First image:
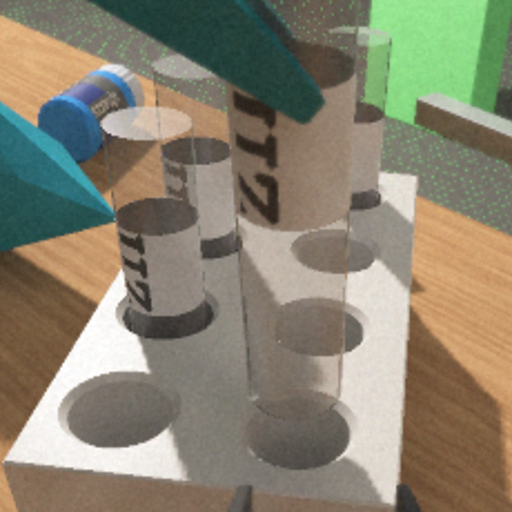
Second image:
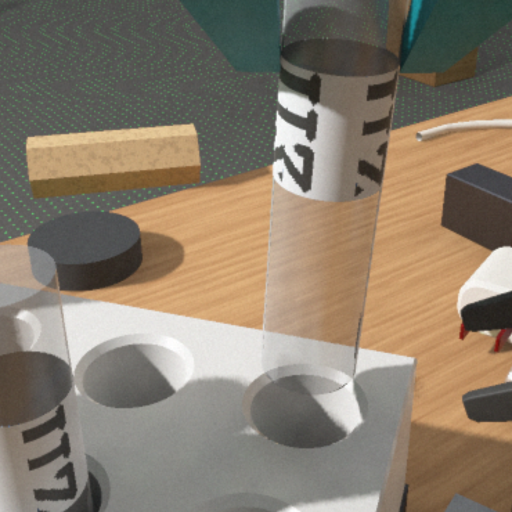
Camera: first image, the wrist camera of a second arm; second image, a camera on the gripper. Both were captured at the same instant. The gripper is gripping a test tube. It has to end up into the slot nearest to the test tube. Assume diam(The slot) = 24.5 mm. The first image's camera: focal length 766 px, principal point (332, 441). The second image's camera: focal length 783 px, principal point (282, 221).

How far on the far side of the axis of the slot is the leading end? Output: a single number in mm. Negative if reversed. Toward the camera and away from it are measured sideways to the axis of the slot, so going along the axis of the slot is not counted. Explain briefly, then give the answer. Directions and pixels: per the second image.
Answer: The second image: leading end at (308, 365), slot at (304, 402)
The first image: leading end at (295, 390), slot at (298, 426)
Let g be the gap along the axis, d the offset away from the second image's camera, and s the offset to the right in the second image
s ≈ 0.5 mm
In the second image it looks 7.9 mm out along the axis: 0.76 g + 0.65 d = 7.9
In the first image it looks -0.9 mm across the axis (right is positive): 0.99 d + 0.13 s = -0.9
Solving: g = 11.2 mm, d = -1.0 mm
Answer: -1.0
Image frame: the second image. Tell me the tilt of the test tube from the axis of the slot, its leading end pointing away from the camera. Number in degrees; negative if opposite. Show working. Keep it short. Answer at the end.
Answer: If it were straight, the test tube would be seen about 52° from end-on
It's seen about 50° from end-on
Its tail end leans 52 - 50 = 2° toward the camera, so its leading end points away from the camera
Answer: 2
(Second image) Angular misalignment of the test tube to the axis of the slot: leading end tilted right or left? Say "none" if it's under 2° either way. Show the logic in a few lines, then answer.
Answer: Leading end at (308, 365)
50 mm back along its center line: (330, 154)
If it were straight, that would be at (312, 150)
The difference has a component of 17.6 px right
At about 5.41 px/mm, that's 17.6 / 5.41 = 3.3 mm
Its tail end leans asin(3.3 / 50) = 4° that way, so its leading end points left
Answer: Left
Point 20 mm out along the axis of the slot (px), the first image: (300, 356)
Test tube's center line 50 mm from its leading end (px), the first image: (292, 178)
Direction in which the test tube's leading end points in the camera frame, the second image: [-0.06, 0.87, 0.50]
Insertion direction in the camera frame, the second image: [0.00, 0.89, 0.46]
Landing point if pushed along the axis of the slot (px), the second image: (307, 406)
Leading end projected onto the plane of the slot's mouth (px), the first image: (294, 428)
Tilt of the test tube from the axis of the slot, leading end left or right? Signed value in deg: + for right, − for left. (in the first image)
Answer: 2
